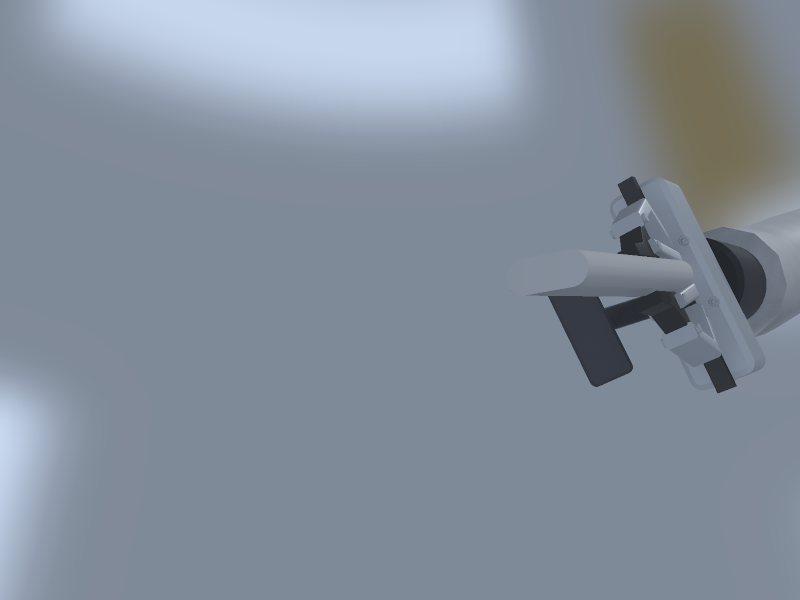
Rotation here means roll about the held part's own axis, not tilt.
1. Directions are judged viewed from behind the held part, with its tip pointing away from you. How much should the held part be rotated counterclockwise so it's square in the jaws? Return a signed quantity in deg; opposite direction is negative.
-17
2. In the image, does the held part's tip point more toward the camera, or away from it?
Toward
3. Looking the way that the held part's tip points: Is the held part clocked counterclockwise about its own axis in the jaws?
Yes
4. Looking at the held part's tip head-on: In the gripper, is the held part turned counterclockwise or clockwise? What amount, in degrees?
17 degrees clockwise
